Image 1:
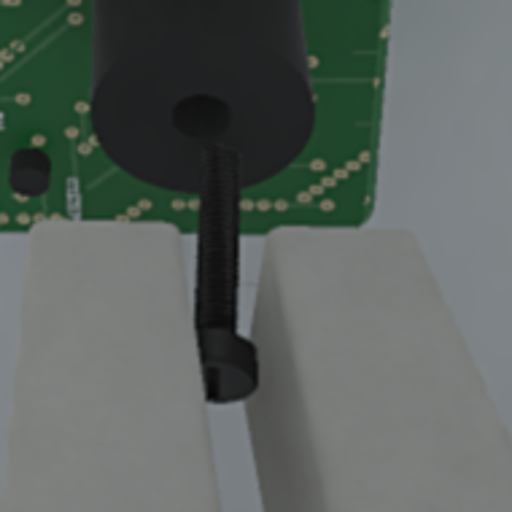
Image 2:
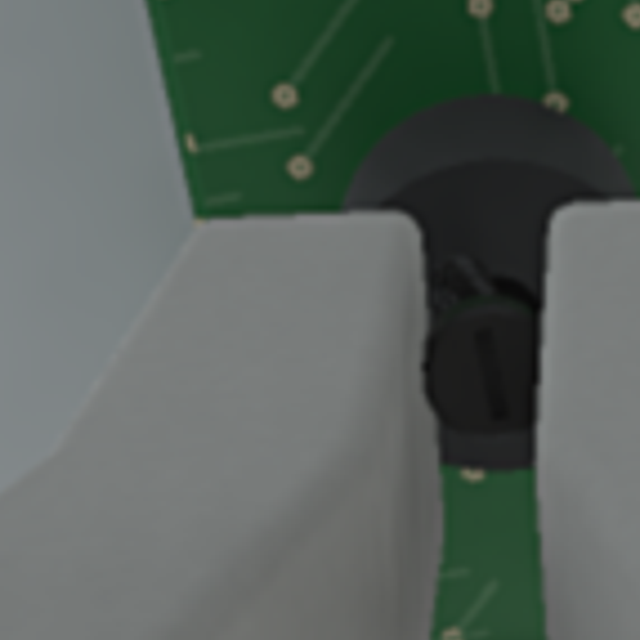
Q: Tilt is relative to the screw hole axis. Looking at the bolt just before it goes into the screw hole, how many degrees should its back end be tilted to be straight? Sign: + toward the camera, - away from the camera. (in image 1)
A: +6°
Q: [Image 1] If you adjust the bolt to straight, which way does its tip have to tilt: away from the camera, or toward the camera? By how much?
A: Away from the camera, 6 degrees
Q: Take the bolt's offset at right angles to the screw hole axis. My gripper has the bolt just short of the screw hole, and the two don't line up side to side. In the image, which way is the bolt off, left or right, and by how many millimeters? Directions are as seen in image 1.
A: Right, 1.2 mm
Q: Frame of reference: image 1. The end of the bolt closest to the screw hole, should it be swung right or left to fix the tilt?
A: It should be swung left.
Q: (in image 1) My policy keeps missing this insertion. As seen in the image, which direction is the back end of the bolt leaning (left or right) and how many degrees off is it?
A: Left, 5 degrees
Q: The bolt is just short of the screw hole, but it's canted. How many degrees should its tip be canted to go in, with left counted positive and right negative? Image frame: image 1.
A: +5°
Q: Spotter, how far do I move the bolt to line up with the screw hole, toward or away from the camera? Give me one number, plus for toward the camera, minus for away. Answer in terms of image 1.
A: +2.6 mm
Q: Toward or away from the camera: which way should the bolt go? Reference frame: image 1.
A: Toward the camera
